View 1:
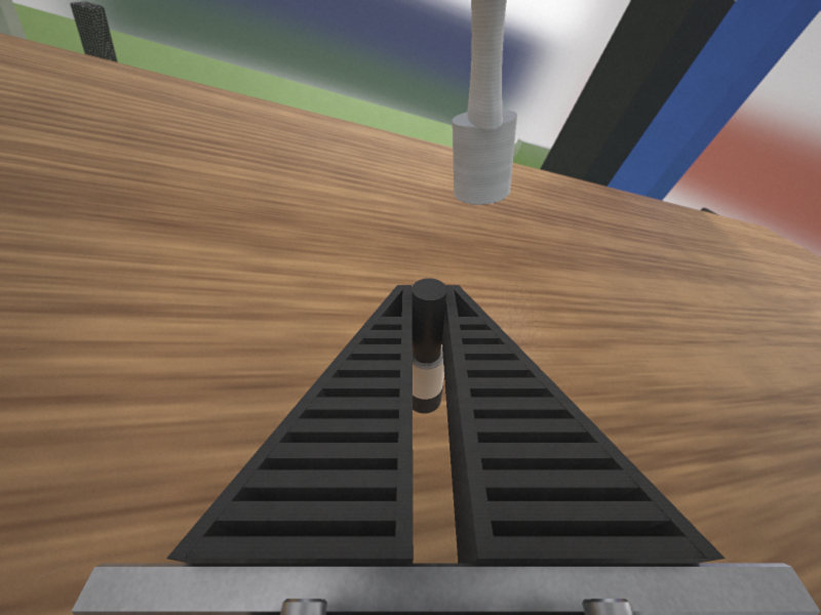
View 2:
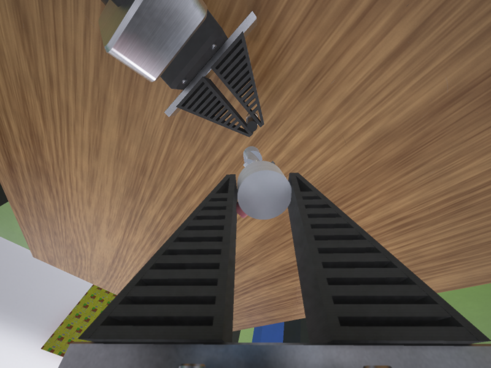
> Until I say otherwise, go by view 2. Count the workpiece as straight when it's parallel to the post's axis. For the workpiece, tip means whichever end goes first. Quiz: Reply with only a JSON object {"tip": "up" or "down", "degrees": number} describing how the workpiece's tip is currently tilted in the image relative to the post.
{"tip": "down", "degrees": 5}

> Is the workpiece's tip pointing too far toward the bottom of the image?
Yes

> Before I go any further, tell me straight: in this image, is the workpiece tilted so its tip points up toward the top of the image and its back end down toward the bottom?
No

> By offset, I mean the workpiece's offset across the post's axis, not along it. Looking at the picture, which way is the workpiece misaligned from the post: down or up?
Down

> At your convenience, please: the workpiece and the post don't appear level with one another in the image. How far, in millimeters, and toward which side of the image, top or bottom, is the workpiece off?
Toward the bottom, 19 mm

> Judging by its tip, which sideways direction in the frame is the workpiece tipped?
Left

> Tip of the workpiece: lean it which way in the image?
Right
